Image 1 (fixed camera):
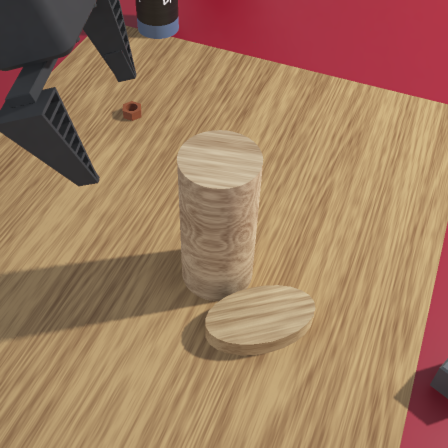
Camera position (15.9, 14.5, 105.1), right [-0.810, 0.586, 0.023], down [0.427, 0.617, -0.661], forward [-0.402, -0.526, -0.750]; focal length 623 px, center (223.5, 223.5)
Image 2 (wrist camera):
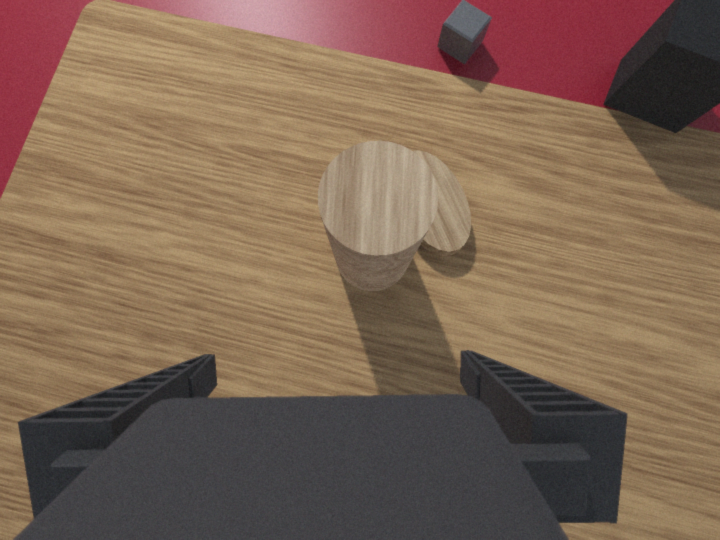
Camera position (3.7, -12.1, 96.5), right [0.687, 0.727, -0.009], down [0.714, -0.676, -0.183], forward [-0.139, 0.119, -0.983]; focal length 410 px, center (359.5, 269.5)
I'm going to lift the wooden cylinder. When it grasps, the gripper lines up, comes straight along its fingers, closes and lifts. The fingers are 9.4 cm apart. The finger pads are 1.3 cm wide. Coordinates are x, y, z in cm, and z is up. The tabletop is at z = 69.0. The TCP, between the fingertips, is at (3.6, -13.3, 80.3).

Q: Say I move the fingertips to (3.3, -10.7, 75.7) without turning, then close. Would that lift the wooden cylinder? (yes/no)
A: no

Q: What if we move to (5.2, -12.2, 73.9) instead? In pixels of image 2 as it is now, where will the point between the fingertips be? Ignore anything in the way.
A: (380, 369)

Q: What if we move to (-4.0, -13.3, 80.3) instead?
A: (212, 229)

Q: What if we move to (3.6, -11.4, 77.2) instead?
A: (372, 335)

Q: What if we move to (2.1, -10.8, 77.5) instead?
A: (360, 300)
